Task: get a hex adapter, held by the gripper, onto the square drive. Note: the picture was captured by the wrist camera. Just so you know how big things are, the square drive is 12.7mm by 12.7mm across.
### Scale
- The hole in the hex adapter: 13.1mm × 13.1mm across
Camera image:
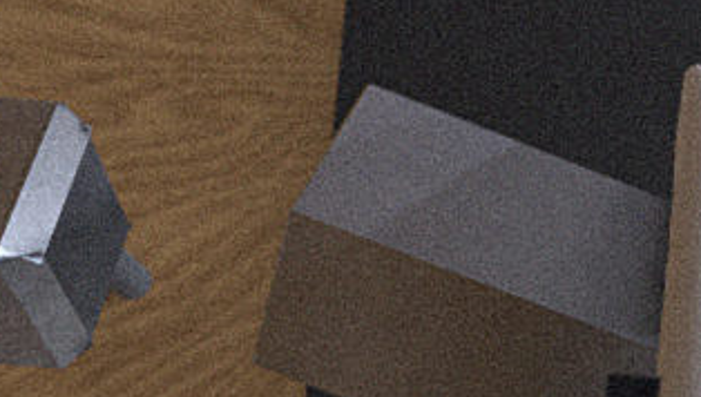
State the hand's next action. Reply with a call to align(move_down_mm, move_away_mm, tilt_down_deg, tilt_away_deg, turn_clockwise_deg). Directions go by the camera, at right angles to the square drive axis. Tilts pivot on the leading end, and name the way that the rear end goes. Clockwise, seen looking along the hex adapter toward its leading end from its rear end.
align(1.8, -16.9, -17, 2, 0)
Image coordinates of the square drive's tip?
[90, 240]
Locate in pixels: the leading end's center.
[327, 232]
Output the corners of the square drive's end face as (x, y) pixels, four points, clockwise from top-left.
[89, 122], [134, 225], [91, 353], [36, 258]
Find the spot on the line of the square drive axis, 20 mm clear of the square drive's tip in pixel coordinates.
[409, 264]
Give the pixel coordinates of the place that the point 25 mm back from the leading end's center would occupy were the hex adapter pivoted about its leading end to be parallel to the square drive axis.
[644, 257]
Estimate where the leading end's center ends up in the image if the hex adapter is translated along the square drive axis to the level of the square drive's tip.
[181, 220]
